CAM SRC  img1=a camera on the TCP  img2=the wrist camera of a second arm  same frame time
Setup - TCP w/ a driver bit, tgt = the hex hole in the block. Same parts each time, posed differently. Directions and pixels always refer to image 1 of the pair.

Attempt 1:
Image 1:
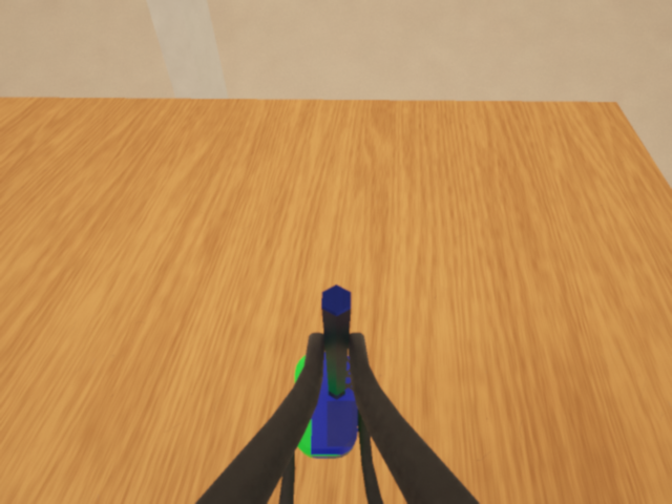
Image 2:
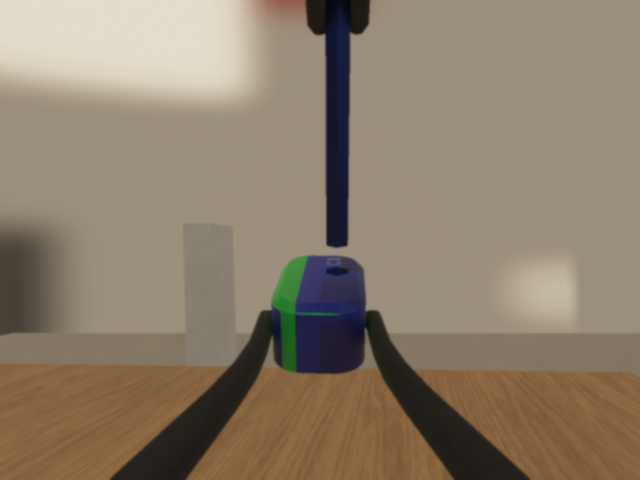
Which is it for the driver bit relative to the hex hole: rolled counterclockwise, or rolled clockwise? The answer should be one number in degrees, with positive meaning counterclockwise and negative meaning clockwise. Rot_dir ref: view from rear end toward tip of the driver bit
0.0

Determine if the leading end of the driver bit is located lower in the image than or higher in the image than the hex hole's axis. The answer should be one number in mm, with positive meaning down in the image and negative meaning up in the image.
0.0

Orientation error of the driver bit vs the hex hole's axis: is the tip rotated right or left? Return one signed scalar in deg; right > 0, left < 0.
0.0

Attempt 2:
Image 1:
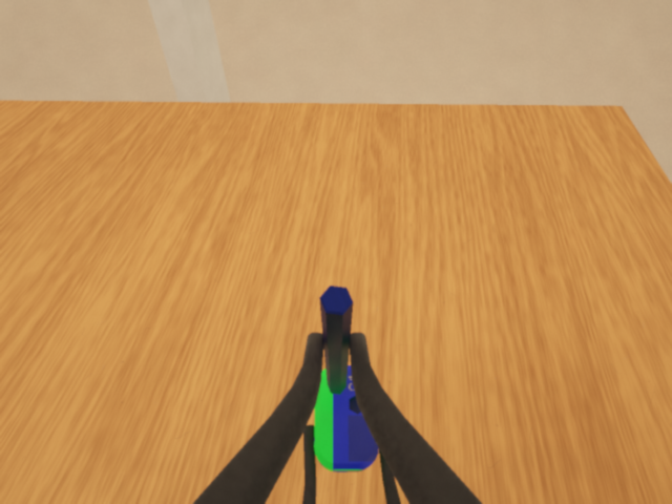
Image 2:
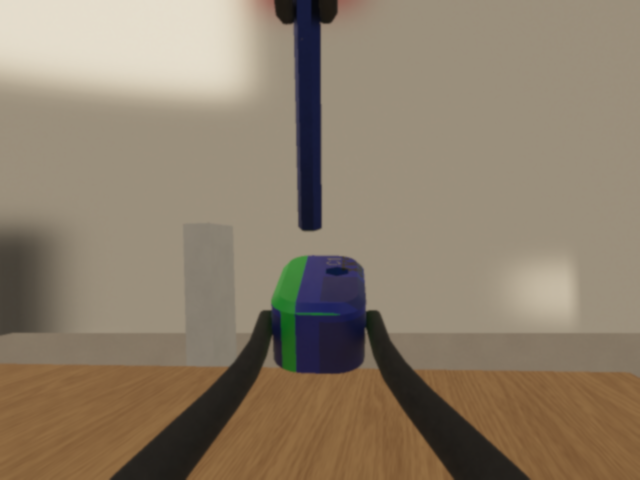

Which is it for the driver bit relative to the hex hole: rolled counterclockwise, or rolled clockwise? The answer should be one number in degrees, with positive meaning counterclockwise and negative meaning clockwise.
21.8

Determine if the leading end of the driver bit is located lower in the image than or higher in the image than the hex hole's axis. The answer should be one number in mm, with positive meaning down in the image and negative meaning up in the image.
-4.1

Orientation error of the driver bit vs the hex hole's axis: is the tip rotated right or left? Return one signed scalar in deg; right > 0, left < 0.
0.0

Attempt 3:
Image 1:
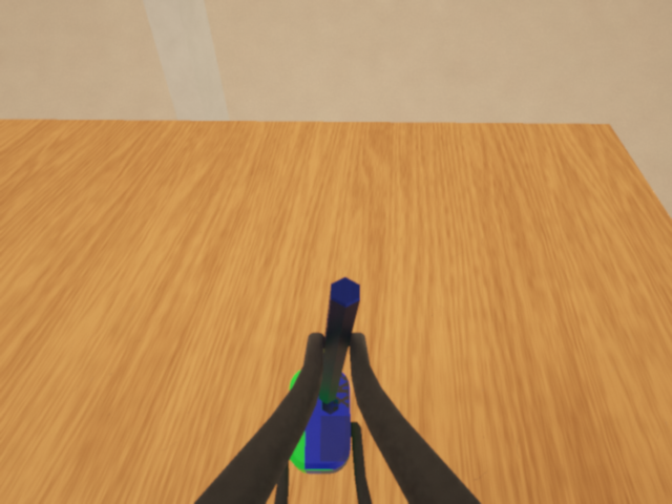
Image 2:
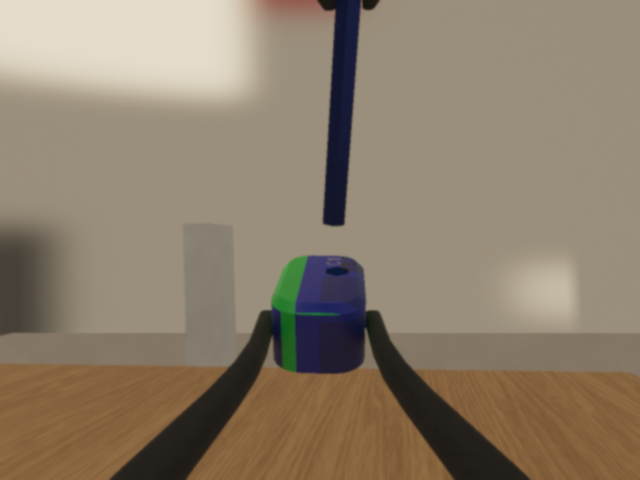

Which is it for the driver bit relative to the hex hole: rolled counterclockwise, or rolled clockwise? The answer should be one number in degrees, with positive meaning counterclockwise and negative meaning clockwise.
0.0

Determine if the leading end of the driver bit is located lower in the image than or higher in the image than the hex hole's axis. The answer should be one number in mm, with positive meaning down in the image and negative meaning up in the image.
-0.8

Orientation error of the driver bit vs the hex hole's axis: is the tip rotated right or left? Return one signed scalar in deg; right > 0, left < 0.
-3.6

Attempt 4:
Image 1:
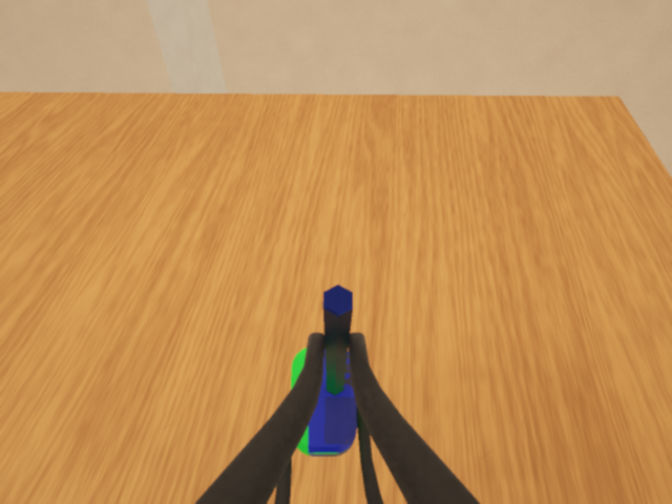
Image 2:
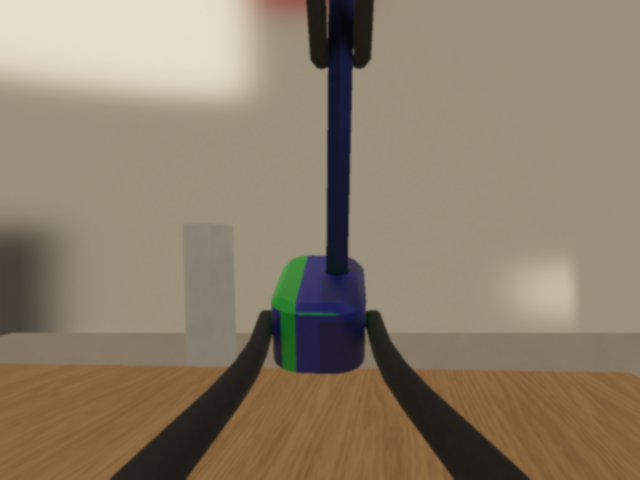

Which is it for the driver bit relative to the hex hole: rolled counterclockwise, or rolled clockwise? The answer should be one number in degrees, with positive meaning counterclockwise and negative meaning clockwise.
0.0

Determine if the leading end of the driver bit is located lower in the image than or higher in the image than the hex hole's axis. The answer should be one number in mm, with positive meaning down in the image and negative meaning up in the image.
0.1

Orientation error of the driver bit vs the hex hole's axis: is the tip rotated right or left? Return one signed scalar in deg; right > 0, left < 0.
-0.6

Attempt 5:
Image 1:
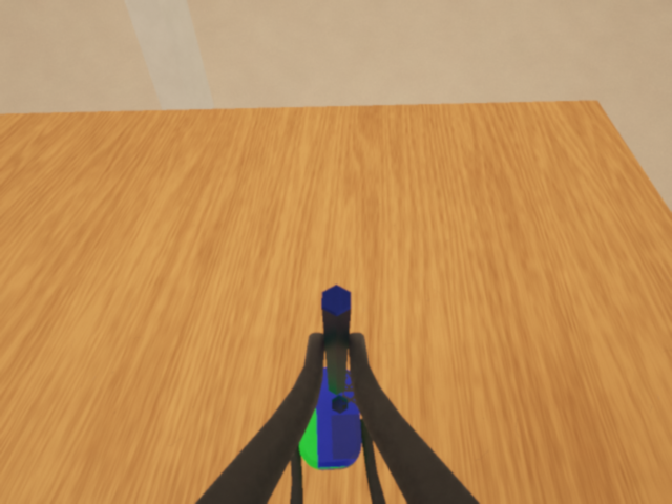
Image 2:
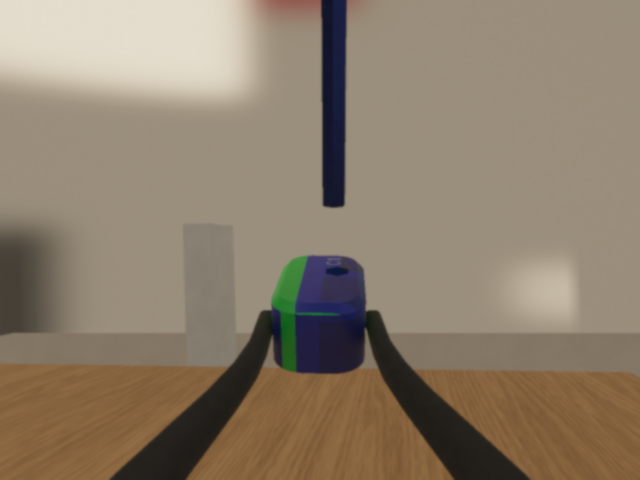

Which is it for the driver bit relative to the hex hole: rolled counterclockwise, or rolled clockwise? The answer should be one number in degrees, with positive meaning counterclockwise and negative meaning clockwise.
-2.5

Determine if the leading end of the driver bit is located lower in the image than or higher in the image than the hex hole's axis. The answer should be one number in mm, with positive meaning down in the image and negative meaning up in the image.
-3.1

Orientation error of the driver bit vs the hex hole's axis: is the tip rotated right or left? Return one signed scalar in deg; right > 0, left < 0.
0.0
